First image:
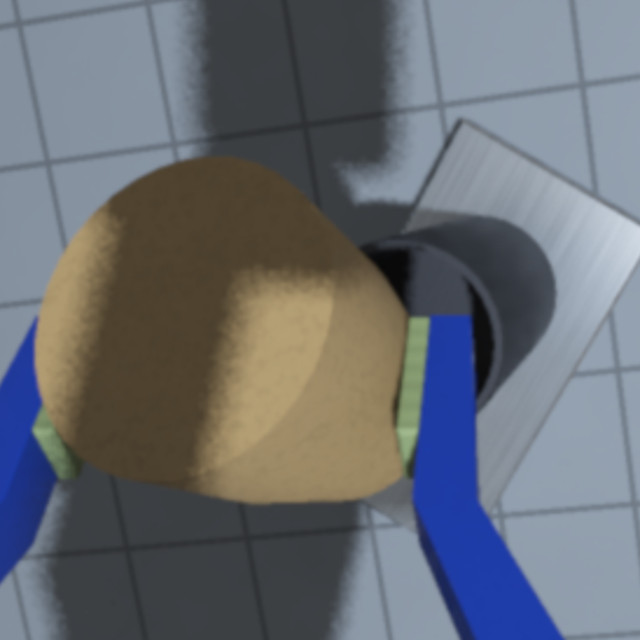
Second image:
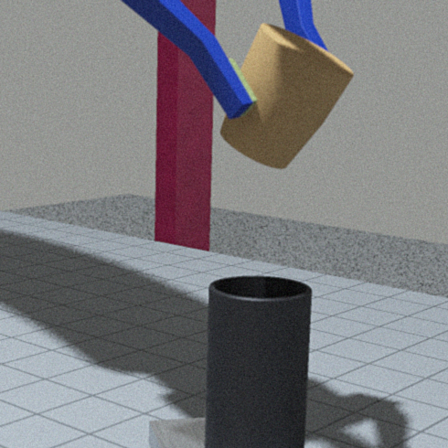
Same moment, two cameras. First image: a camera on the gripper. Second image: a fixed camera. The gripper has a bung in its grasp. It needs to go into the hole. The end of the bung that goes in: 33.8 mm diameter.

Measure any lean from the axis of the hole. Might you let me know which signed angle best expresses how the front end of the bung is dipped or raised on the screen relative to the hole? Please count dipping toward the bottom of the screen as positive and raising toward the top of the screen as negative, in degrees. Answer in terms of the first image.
+26°
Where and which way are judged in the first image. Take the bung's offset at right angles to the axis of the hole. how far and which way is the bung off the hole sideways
6 mm right
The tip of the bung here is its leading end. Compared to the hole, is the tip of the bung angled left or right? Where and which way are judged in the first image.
Right.
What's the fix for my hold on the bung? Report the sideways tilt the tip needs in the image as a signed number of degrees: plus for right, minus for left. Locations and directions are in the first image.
-10°
